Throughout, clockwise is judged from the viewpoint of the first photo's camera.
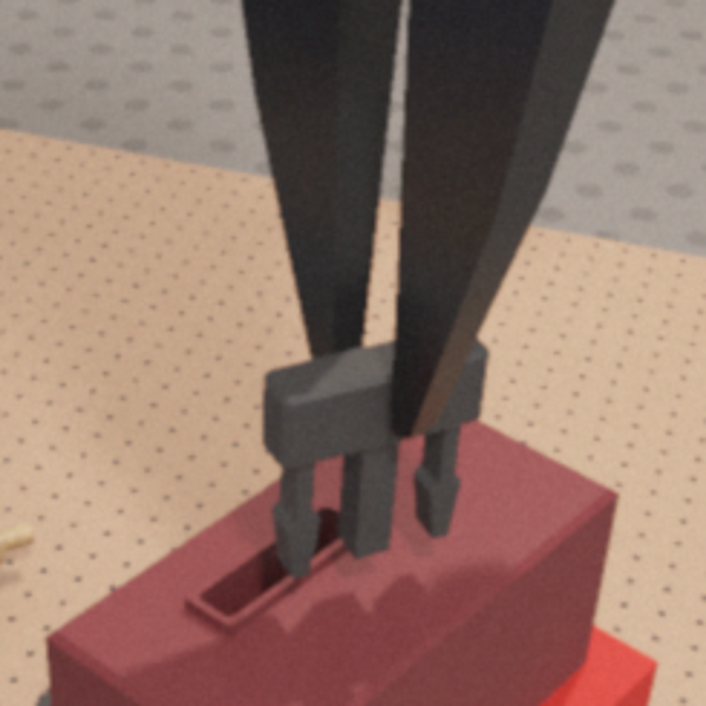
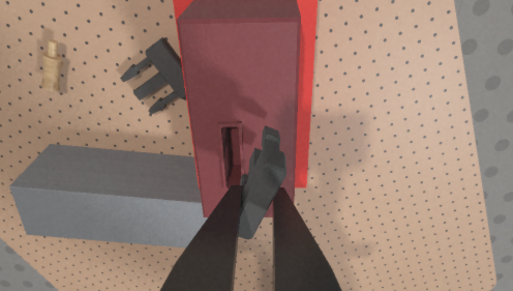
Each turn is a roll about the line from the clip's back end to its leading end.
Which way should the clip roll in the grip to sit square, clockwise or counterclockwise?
counterclockwise
